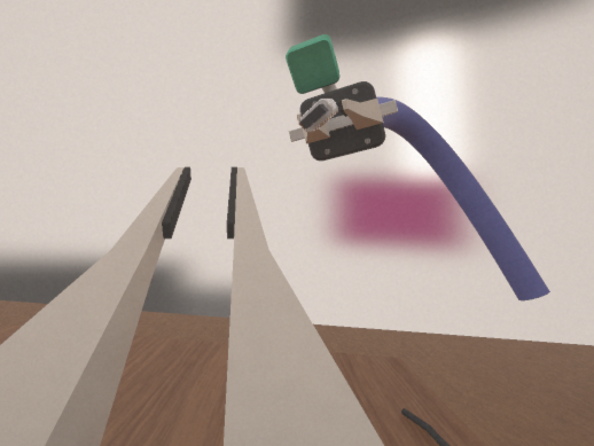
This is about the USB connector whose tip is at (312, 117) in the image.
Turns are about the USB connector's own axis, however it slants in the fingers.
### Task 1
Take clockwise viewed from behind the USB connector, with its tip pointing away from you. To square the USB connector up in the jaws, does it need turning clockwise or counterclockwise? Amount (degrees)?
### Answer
26 degrees counterclockwise

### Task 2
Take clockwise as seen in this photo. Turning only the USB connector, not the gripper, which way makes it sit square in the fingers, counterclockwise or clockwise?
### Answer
Clockwise

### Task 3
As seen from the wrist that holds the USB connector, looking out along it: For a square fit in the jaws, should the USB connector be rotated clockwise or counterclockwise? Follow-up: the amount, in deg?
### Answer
26 degrees counterclockwise

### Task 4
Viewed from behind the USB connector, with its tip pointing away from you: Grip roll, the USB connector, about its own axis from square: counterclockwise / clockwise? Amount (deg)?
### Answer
26 degrees clockwise
